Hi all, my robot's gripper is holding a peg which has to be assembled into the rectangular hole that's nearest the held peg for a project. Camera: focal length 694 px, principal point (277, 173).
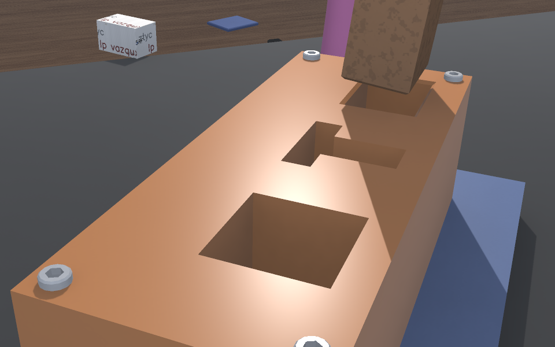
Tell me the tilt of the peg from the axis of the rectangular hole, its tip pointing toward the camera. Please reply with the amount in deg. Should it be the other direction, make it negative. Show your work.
Tip at (385, 72)
10 mm back along its center line: (392, 41)
If it were straight, that would be at (389, 41)
The difference has a component of 0.1 px toward the camera
At about 0.96 px/mm, that's 0.1 / 0.96 = 0.1 mm
Its top leans asin(0.1 / 10) = 1° that way, so its tip points away from the camera
Answer: -1
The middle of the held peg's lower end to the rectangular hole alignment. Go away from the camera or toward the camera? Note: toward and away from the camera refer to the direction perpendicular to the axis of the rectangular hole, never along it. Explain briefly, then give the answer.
Tip at (385, 72), rectangular hole at (389, 92)
Gap along the axis ≈ 5.0 mm
Pushed straight in, it lands at (384, 87)
Its miss has a component of 4.1 px away from the camera
Scale that way ≈ 1.13 px/mm
Offset = 4.1 / 1.13 = 3.6 mm
Answer: toward
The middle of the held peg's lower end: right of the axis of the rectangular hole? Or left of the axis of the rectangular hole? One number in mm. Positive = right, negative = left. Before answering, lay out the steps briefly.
Tip at (385, 72), rectangular hole at (389, 92)
Gap along the axis ≈ 5.0 mm
Pushed straight in, it lands at (384, 87)
Its miss has a component of 6.0 px left
Scale that way ≈ 3.25 px/mm
Offset = 6.0 / 3.25 = 1.8 mm
Answer: -1.8
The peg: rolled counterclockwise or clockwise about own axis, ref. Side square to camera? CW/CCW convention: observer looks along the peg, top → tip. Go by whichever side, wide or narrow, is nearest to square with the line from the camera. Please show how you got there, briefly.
Across its tip, its midline runs from (357, 65) to (415, 80)
Square to the camera, that would run from (356, 67) to (416, 78)
So it's rolled about 10° clockwise
Answer: clockwise
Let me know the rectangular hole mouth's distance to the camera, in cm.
21.8 cm
